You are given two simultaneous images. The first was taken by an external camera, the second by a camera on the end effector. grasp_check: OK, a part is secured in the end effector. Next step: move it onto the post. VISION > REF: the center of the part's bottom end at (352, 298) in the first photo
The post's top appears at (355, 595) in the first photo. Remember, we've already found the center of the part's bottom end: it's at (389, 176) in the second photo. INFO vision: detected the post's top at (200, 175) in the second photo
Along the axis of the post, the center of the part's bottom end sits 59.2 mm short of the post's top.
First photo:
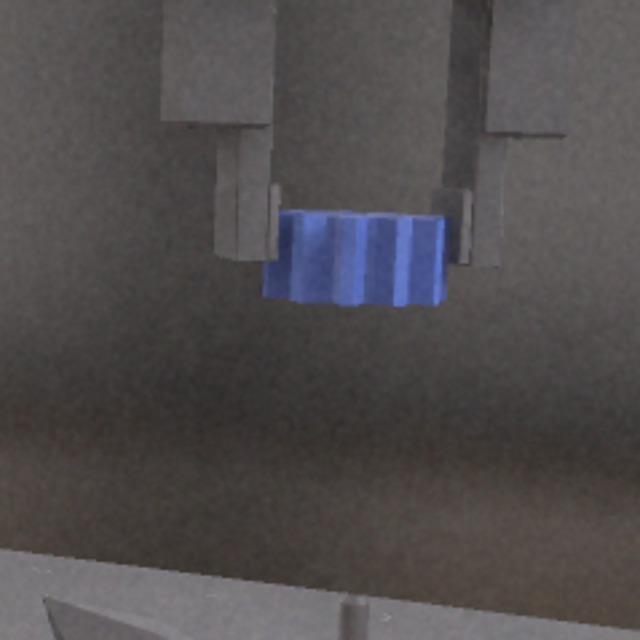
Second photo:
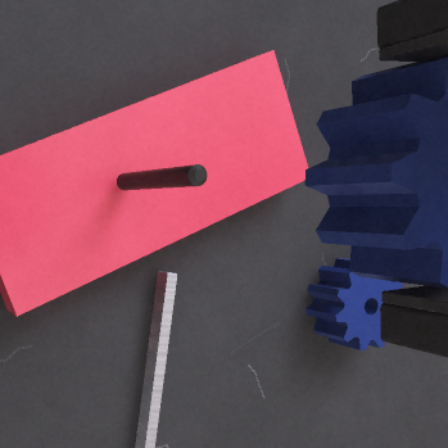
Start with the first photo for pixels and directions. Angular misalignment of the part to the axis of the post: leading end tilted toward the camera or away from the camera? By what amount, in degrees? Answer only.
0°
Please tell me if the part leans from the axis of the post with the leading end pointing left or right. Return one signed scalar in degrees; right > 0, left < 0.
0
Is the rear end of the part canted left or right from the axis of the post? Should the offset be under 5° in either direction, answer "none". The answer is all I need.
none
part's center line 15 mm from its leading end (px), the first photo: (356, 220)
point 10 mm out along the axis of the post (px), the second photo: (223, 173)
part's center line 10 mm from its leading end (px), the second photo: (445, 173)
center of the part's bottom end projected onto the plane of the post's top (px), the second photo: (196, 187)
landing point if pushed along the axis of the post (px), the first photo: (338, 594)
